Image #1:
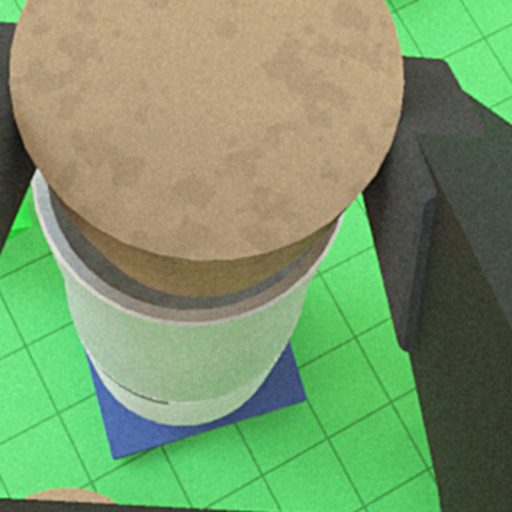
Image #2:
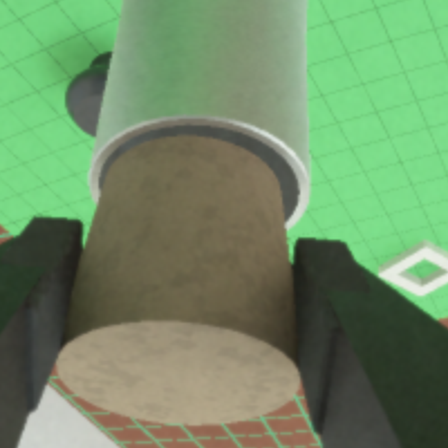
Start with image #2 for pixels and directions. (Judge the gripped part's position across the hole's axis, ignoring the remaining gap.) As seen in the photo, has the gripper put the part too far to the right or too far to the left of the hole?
It has put it too far to the left.

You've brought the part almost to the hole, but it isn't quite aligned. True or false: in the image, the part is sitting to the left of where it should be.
True

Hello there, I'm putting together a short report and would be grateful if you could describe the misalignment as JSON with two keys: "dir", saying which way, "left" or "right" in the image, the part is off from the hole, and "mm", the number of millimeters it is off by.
{"dir": "left", "mm": 1}

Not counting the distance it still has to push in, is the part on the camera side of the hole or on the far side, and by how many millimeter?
On the camera side, 1 mm.
